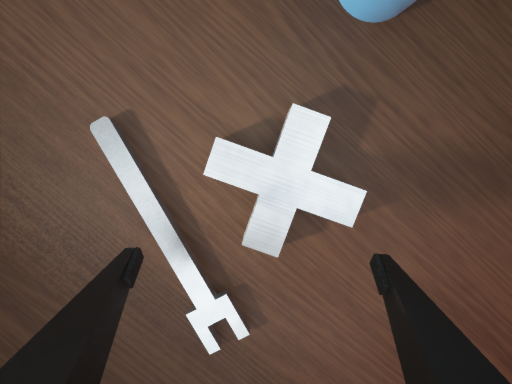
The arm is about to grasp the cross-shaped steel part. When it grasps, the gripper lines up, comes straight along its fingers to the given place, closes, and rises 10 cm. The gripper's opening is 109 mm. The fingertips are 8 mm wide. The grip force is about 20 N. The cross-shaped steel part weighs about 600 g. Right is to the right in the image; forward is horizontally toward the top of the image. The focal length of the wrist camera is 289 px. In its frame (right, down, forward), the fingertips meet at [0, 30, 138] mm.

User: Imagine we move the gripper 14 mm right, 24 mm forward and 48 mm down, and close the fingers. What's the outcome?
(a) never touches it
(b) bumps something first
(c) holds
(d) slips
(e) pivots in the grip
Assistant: c

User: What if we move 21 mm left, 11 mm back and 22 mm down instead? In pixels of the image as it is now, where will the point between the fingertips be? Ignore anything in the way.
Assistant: [219, 260]

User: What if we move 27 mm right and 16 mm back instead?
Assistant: [313, 287]
